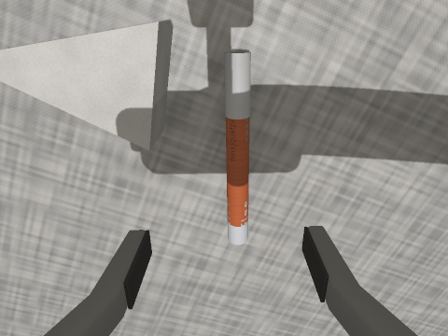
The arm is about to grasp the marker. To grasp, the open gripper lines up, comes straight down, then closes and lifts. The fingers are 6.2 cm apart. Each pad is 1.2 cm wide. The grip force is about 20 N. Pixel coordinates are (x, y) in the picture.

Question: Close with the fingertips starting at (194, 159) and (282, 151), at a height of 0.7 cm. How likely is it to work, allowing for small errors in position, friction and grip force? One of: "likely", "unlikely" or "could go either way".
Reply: likely
